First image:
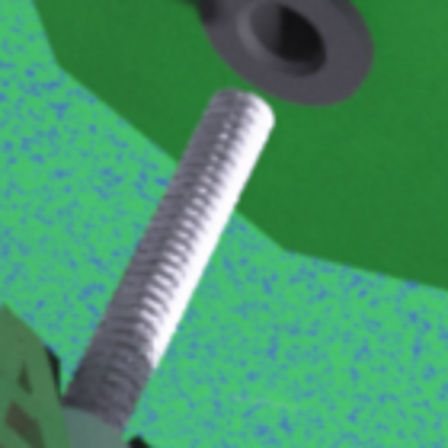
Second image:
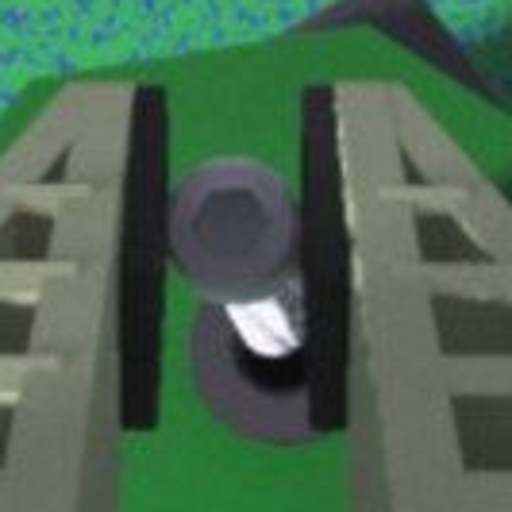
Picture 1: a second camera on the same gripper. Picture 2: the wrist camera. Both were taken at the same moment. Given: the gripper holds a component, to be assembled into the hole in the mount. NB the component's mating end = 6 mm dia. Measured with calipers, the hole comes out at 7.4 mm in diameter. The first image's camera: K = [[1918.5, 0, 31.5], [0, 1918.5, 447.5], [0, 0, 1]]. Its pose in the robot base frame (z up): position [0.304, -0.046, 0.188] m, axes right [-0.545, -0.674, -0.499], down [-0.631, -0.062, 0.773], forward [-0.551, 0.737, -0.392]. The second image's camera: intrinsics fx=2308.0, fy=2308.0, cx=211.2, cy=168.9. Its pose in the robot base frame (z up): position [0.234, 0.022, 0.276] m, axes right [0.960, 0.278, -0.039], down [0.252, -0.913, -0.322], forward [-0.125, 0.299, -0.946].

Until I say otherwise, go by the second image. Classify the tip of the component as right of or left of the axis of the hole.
left

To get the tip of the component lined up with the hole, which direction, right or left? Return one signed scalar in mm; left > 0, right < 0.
-0.6

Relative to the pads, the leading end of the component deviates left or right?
right

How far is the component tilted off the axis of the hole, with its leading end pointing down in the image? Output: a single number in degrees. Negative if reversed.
-7

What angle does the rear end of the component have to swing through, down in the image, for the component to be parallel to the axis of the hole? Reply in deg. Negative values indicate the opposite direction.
-7

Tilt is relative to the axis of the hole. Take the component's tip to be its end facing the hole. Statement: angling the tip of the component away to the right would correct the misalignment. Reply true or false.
false

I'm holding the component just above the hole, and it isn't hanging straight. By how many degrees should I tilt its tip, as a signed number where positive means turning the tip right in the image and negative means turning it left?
-3°

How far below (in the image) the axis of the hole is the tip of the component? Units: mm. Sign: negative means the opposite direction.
-0.2
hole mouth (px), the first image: (281, 39)
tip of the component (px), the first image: (242, 110)
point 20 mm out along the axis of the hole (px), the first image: (178, 197)
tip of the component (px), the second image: (275, 319)
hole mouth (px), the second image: (283, 347)
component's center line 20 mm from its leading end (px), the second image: (257, 280)
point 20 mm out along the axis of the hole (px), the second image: (281, 284)
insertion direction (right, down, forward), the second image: [0.04, 0.32, 0.95]
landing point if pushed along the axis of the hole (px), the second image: (276, 345)
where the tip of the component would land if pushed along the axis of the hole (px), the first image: (284, 44)

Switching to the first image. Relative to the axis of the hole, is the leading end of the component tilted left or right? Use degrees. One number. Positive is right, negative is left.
-5
